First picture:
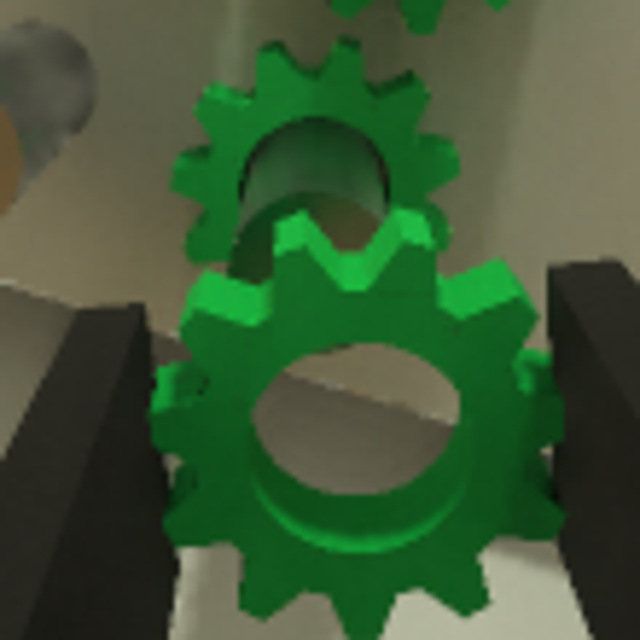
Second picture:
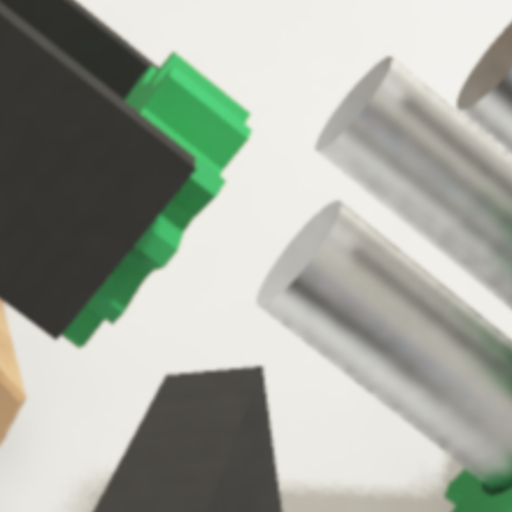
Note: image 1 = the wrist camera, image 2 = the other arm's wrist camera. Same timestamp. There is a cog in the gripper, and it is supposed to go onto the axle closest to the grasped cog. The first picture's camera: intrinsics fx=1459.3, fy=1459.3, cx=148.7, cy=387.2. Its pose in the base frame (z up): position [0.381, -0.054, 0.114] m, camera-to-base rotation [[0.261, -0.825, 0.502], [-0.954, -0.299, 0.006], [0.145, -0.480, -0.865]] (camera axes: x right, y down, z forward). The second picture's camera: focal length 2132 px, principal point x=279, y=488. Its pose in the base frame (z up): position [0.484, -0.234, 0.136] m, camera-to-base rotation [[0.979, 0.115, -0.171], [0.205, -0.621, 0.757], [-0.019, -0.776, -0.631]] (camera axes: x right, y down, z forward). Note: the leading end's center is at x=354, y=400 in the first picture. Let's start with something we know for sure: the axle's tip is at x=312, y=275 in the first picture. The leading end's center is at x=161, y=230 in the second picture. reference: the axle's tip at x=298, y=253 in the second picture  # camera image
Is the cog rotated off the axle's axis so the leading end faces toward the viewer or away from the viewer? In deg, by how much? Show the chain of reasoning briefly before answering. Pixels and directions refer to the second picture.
Leading end at x=161, y=230
10 mm back along its center line: x=78, y=165
If it were straight, that would be at x=78, y=165
The difference has a component of 0.1 px toward the viewer
At about 1.15 px/mm, that's 0.1 / 1.15 = 0.1 mm
Its tail end leans asin(0.1 / 10) = 1° that way, so its leading end points away from the viewer
Answer: away, 1 degree
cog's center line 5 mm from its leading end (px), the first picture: x=356, y=426
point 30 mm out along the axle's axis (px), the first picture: x=309, y=411
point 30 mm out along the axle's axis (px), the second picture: x=52, y=57
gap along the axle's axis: 12.1 mm
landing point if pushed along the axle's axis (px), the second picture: x=259, y=307
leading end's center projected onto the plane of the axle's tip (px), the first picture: x=351, y=347
